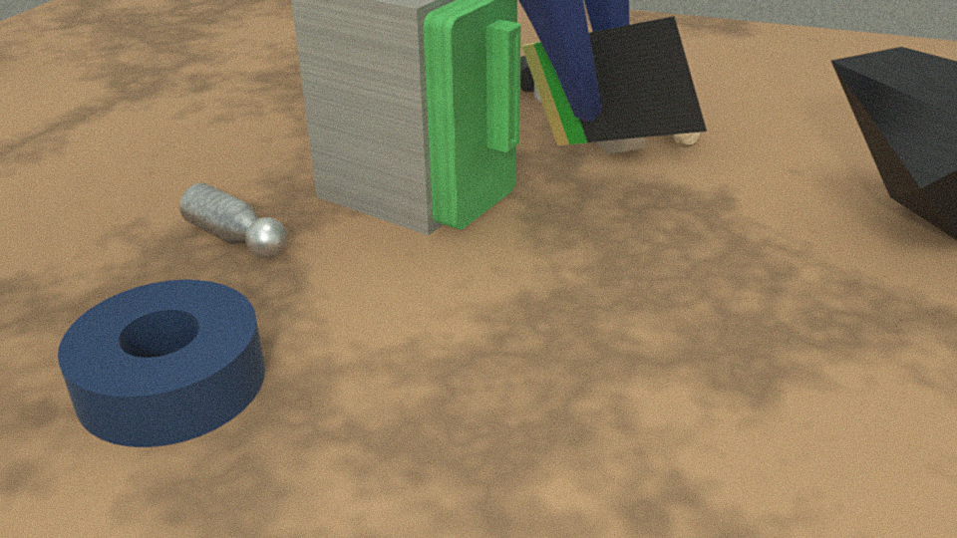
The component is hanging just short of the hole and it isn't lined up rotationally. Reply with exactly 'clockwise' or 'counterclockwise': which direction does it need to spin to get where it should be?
clockwise
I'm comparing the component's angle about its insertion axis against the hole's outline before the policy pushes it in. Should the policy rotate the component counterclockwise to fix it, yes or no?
No.
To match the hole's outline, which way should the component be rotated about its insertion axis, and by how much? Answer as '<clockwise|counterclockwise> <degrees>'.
clockwise 6
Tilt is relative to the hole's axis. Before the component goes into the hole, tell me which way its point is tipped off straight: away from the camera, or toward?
Away
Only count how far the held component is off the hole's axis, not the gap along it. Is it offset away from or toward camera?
Away
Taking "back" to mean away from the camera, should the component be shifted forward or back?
forward
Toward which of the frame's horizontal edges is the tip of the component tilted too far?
Toward the bottom edge
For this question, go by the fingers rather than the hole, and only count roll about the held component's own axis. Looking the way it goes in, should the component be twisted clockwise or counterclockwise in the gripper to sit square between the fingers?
It should be twisted counterclockwise in the gripper.
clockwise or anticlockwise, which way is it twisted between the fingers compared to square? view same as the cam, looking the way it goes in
clockwise
